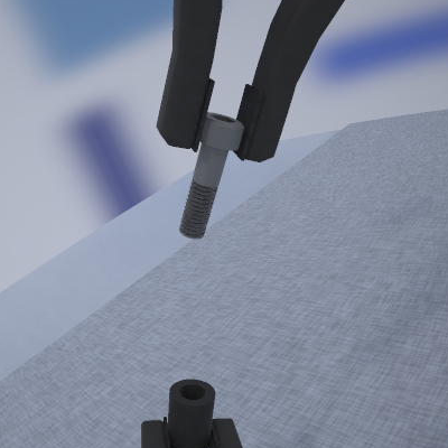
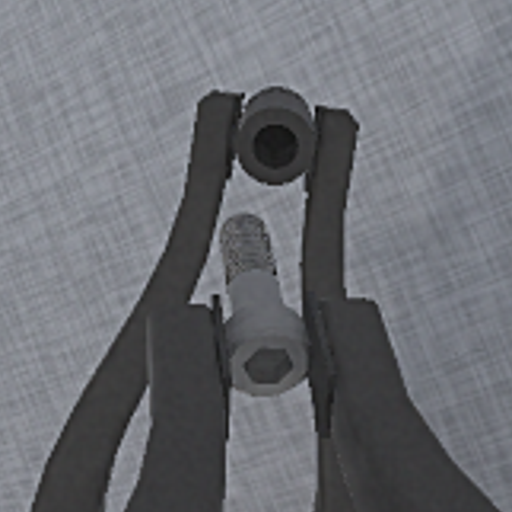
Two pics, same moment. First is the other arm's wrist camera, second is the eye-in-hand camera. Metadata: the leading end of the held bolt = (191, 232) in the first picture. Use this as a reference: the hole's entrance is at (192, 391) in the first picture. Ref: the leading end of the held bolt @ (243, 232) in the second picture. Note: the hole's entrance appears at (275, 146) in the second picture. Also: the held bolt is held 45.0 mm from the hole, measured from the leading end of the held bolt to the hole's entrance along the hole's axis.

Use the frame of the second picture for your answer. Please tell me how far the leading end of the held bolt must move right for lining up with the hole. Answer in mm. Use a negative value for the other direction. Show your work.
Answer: Tip at (243, 232), hole at (275, 146)
Gap along the axis ≈ 45.0 mm
Pushed straight in, it lands at (253, 158)
Its miss has a component of 21.7 px left
Scale that way ≈ 6.3 px/mm
Offset = 21.7 / 6.3 = 3.4 mm
=> 3.4

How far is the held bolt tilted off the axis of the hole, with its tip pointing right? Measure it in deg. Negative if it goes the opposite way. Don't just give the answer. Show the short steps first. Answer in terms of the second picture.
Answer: Tip at (243, 232)
20 mm back along its center line: (261, 327)
If it were straight, that would be at (235, 281)
The difference has a component of 26.1 px right
At about 9.39 px/mm, that's 26.1 / 9.39 = 2.8 mm
Its rear end leans asin(2.8 / 20) = 8° that way, so its tip points left
=> -8

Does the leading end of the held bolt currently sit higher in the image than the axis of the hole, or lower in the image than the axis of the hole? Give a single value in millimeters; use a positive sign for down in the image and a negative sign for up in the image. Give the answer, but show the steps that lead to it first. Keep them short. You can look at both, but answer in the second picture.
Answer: Tip at (243, 232), hole at (275, 146)
Gap along the axis ≈ 45.0 mm
Pushed straight in, it lands at (253, 158)
Its miss has a component of 11.6 px down in the image
Scale that way ≈ 6.18 px/mm
Offset = 11.6 / 6.18 = 1.9 mm
=> 1.9

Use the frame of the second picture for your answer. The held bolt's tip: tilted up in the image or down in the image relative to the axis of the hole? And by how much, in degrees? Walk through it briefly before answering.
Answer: Tip at (243, 232)
20 mm back along its center line: (261, 327)
If it were straight, that would be at (235, 281)
The difference has a component of 49.0 px down in the image
At about 8.79 px/mm, that's 49.0 / 8.79 = 5.6 mm
Its rear end leans asin(5.6 / 20) = 16° that way, so its tip points up in the image
=> up, 16 degrees
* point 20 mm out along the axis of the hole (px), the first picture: (197, 327)
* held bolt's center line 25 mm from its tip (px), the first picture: (220, 127)
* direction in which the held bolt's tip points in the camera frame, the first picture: [-0.18, 0.80, 0.57]
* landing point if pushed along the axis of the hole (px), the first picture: (181, 397)

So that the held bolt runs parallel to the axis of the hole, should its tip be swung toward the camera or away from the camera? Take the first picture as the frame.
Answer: toward
